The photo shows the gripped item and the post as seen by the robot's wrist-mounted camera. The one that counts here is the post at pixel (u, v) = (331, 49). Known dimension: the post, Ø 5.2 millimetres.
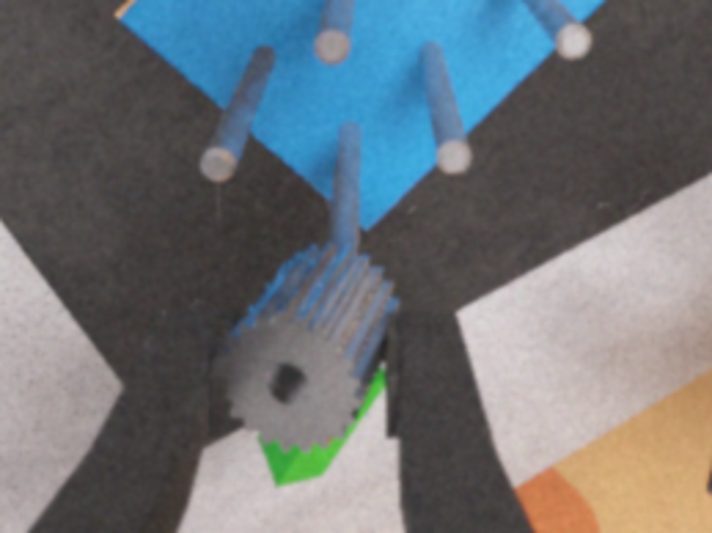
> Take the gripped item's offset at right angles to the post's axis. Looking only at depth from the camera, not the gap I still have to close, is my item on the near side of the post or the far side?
It's on the far side.
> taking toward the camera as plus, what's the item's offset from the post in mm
-38 mm
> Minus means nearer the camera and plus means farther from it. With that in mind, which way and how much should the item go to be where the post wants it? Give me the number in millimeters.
-38 mm
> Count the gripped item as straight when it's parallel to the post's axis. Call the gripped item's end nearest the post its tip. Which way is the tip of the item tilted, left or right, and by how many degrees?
Right, 15 degrees
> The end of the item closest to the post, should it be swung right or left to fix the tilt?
It should be swung left.
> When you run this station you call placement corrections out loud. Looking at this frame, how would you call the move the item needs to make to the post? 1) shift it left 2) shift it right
1
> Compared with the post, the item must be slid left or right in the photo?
Left
